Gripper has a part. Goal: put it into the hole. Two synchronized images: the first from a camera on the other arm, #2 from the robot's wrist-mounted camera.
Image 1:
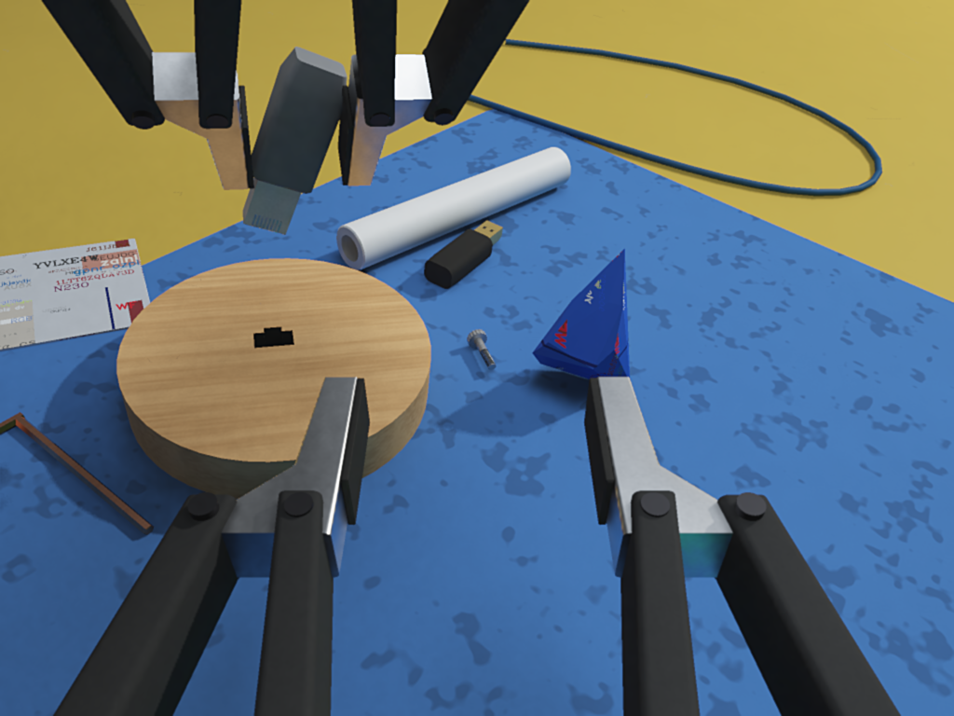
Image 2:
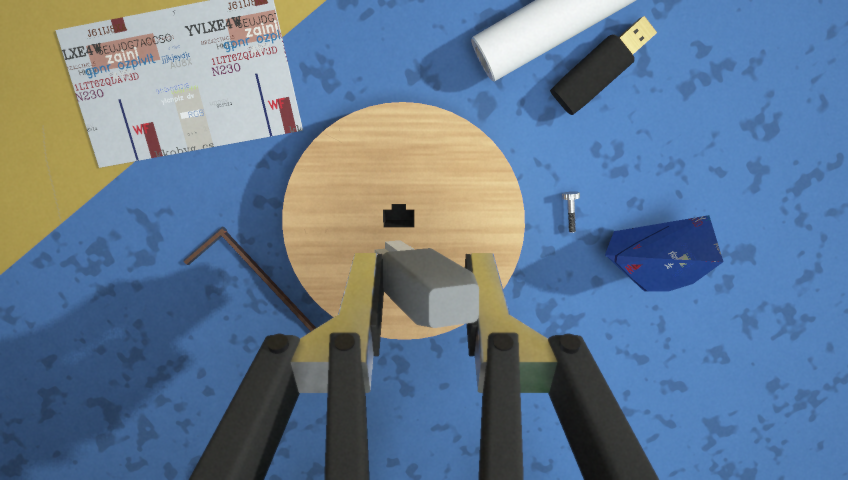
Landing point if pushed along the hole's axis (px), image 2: (399, 227)
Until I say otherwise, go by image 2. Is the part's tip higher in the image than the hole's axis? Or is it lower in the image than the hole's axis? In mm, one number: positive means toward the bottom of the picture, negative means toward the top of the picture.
3.5
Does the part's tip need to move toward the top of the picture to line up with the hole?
Yes
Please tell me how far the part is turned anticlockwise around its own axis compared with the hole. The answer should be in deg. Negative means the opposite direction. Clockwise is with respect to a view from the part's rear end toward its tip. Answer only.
0
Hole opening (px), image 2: (398, 218)
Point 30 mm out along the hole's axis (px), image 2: (394, 236)
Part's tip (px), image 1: (263, 223)
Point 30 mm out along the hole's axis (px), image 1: (266, 260)
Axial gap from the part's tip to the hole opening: 44.9 mm
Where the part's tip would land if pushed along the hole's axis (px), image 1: (274, 346)
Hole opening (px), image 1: (273, 339)
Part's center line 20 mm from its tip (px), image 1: (286, 160)
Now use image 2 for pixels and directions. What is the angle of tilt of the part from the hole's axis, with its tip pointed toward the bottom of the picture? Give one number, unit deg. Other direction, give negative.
1
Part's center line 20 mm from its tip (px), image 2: (414, 274)
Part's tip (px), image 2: (392, 258)
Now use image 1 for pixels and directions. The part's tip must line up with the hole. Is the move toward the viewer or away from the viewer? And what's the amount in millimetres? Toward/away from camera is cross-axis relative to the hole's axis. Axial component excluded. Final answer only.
3.5 mm away
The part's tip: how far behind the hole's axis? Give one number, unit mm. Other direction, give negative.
-3.5
